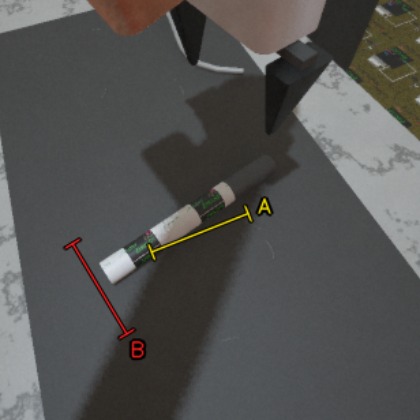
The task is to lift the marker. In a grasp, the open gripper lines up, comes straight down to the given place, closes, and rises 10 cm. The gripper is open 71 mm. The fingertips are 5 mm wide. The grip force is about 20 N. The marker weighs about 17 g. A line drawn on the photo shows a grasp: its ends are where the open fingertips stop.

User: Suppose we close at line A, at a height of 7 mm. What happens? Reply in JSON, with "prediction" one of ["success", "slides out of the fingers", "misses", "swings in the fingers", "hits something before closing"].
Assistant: {"prediction": "hits something before closing"}
